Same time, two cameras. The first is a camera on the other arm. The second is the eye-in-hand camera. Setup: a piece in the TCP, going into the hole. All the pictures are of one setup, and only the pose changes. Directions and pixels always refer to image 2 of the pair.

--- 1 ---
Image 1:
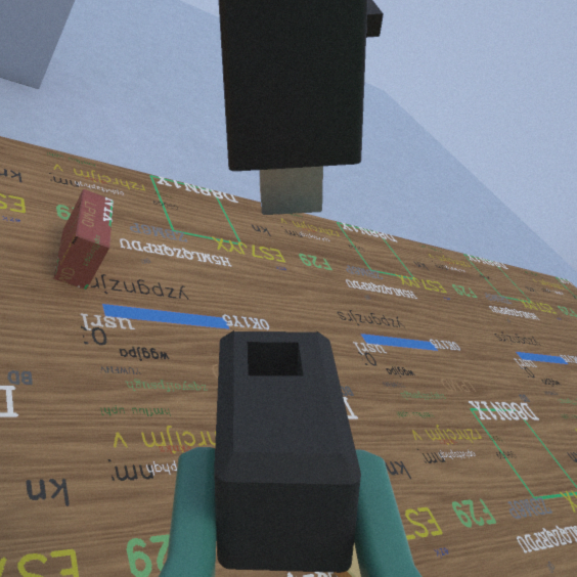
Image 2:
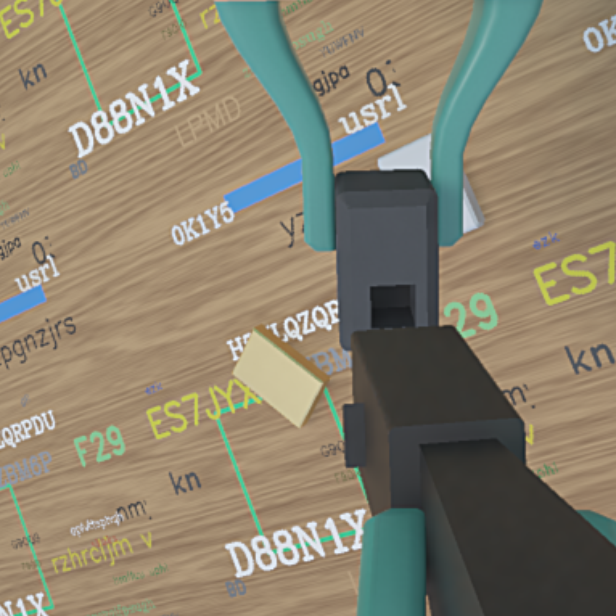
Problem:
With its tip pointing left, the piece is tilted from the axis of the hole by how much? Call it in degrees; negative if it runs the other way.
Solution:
5
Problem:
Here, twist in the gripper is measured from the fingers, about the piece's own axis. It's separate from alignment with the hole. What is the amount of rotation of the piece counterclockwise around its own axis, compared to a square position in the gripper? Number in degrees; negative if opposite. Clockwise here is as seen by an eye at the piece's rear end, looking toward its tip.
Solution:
1

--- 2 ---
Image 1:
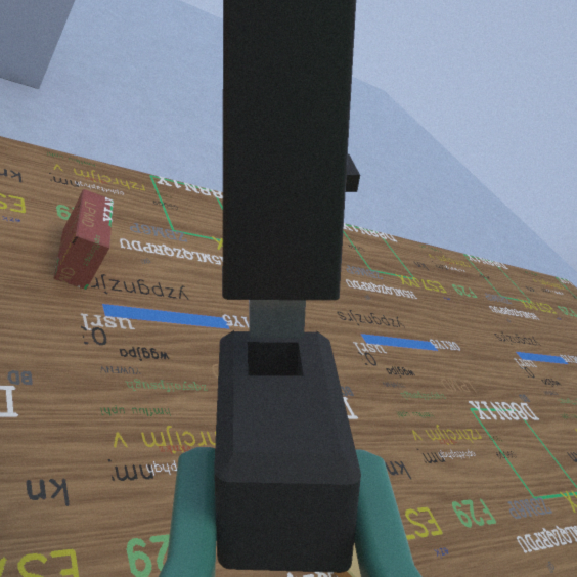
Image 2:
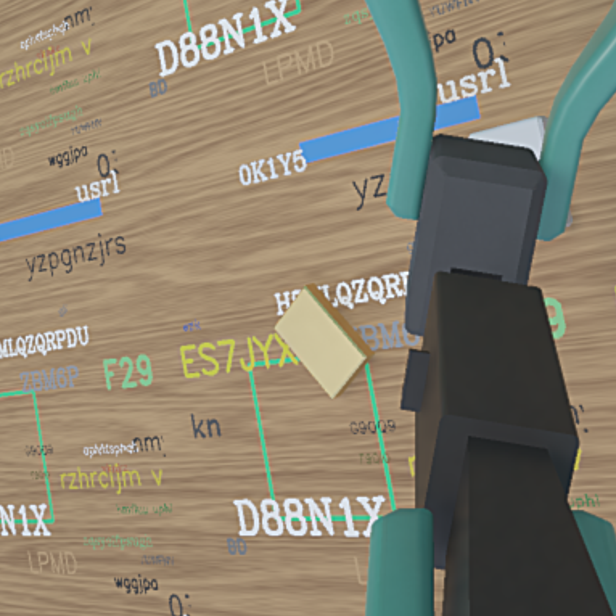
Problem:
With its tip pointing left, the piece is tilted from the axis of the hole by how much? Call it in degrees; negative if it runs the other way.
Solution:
0
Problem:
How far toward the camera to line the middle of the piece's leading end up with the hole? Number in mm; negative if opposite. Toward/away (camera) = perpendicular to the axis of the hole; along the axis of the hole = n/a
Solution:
0
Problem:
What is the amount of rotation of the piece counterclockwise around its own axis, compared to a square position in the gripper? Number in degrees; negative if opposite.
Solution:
-10

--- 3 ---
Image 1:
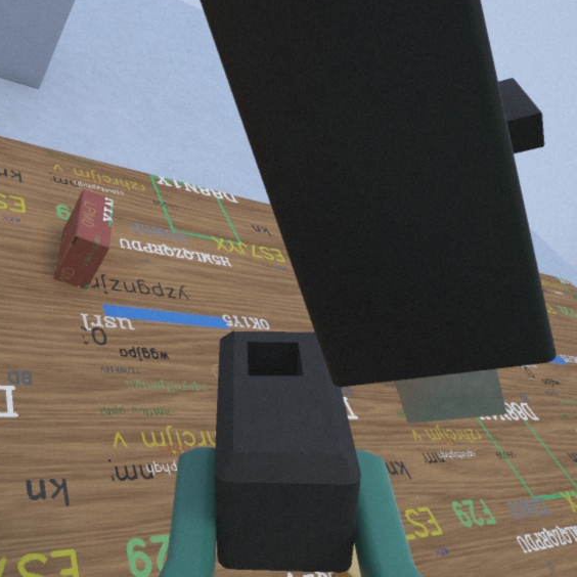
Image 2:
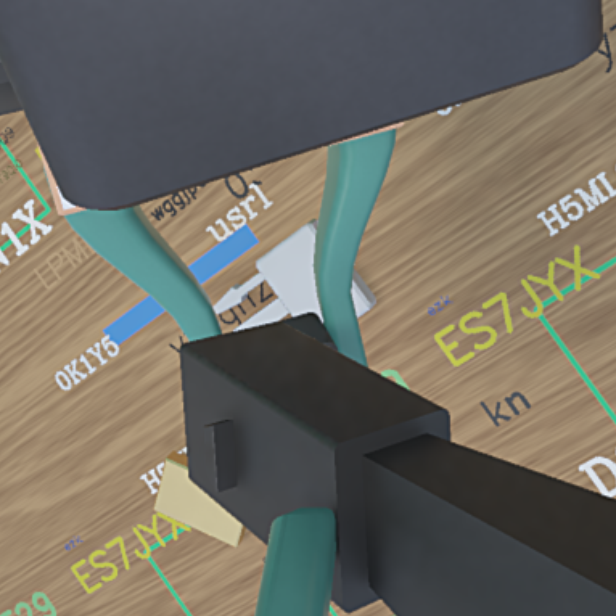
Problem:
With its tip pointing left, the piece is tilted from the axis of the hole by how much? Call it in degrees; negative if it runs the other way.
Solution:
19
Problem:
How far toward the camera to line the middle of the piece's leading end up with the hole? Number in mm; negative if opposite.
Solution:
-32
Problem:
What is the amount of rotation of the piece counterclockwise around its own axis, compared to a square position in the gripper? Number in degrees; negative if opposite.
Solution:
3

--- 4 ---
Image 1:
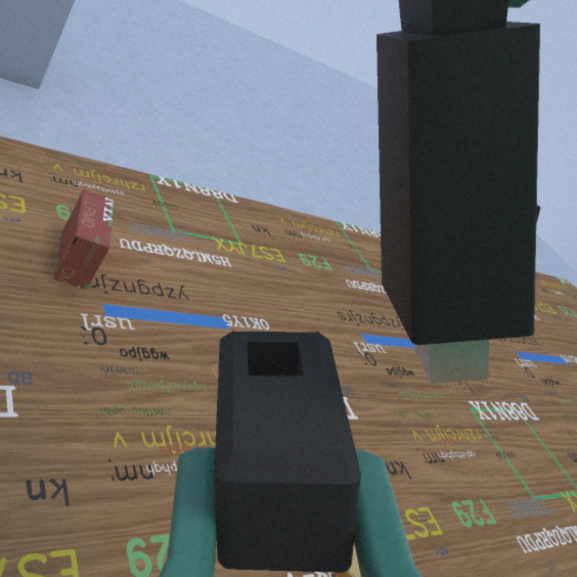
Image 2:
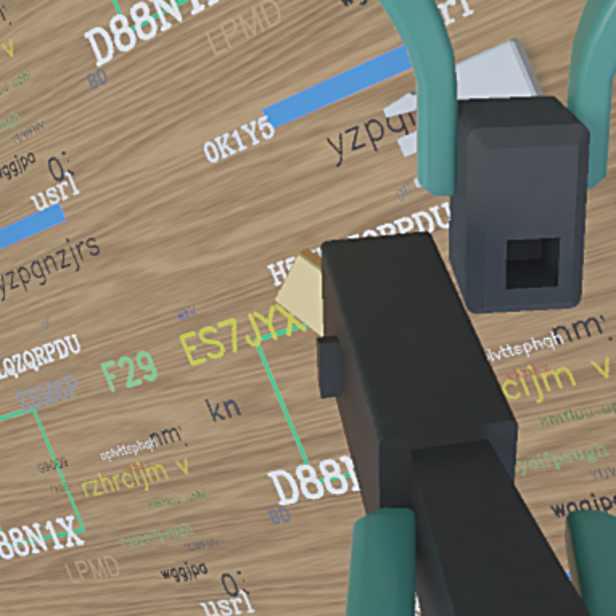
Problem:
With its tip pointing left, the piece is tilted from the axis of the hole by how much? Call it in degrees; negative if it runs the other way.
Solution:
4
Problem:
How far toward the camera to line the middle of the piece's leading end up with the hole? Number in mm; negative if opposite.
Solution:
-11
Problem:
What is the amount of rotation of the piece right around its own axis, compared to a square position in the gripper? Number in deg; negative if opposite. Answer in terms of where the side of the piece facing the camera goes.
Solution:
1
